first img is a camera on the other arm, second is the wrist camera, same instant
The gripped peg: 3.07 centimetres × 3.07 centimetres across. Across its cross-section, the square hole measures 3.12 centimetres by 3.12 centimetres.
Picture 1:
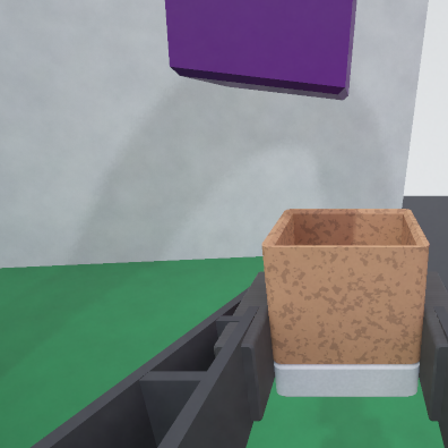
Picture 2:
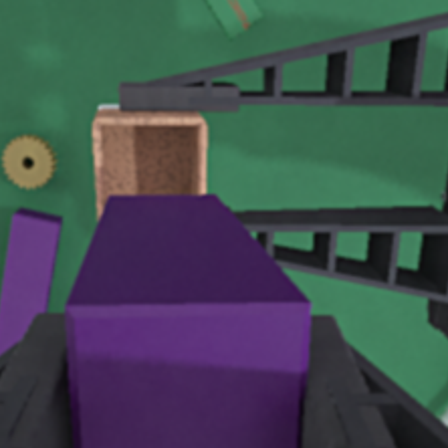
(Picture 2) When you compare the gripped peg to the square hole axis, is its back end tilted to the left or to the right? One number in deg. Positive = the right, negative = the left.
-1
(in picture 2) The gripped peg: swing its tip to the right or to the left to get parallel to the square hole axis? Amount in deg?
left, 1°
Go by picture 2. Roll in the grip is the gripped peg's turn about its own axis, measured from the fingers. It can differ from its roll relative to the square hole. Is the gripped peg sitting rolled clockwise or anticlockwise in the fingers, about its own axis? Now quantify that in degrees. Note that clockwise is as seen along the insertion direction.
0°
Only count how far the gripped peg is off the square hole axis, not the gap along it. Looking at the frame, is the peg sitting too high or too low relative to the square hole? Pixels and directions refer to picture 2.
Too low
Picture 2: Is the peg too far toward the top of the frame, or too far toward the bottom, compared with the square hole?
Too far toward the bottom
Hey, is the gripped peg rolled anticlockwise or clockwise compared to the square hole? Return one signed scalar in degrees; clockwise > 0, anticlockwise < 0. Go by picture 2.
0
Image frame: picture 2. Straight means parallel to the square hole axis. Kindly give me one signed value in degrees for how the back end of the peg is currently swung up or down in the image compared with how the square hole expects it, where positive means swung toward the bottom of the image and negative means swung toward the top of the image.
-6°
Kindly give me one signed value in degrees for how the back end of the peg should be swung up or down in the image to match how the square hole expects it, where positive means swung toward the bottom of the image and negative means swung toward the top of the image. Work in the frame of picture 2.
+6°
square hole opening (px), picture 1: (346, 224)
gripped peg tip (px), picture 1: (274, 90)
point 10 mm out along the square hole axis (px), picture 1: (346, 183)
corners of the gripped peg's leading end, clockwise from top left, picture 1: (179, 75), (338, 94), (343, 100), (226, 86)
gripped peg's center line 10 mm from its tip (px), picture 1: (275, 34)
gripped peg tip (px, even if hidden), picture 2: (163, 246)
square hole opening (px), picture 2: (151, 176)
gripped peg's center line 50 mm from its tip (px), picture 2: (169, 285)
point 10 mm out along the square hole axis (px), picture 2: (152, 182)
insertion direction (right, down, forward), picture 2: [-0.10, -0.44, 0.89]
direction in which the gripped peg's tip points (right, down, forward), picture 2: [-0.08, -0.35, 0.93]
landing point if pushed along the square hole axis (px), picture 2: (159, 221)
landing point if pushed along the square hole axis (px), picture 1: (284, 227)
